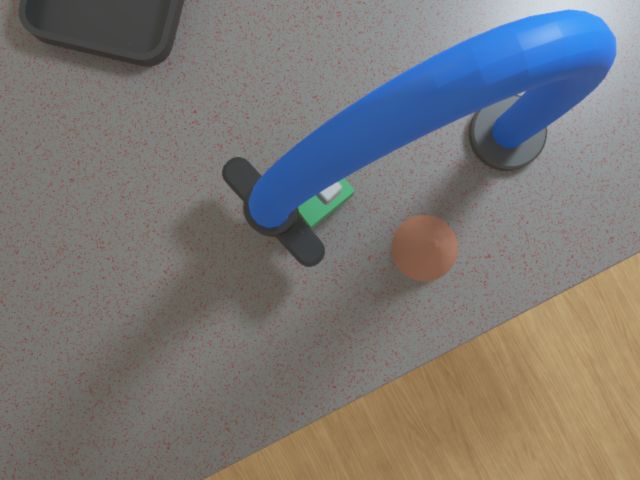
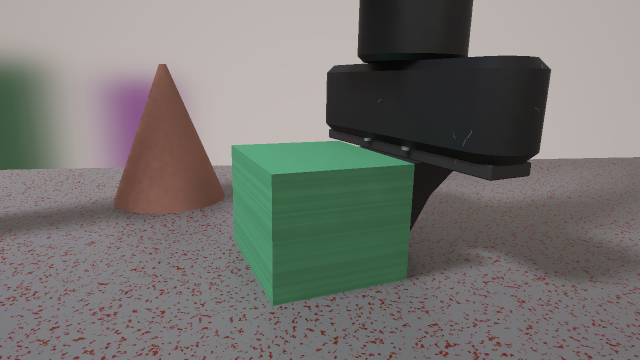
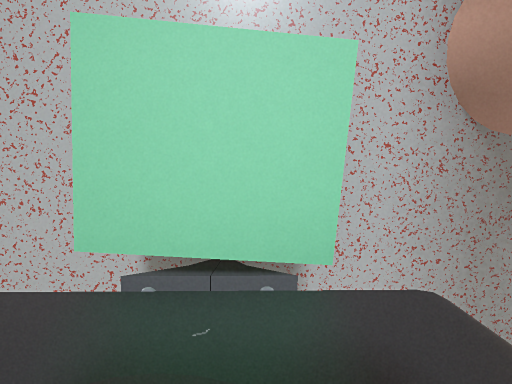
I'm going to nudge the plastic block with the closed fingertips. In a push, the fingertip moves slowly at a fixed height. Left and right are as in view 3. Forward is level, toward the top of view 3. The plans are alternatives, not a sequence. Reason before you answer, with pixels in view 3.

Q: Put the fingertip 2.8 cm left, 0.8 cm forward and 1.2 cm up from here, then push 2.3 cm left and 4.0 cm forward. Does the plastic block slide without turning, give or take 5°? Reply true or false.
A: Center of mass: (220, 150)
Path: (155, 261) to (92, 168)
Looking along the push, its line passes 4.9 cm left of the center of mass.
Pushing on the left turns it clockwise.
Answer: false

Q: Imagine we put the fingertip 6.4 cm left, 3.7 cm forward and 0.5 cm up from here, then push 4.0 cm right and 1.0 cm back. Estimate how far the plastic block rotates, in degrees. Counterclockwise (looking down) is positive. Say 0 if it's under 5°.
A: Center of mass: (220, 150)
Path: (73, 191) to (167, 213)
Looking along the push, its line passes 3.3 cm right of the center of mass.
Pushing on the right turns it counterclockwise.
Answer: 23
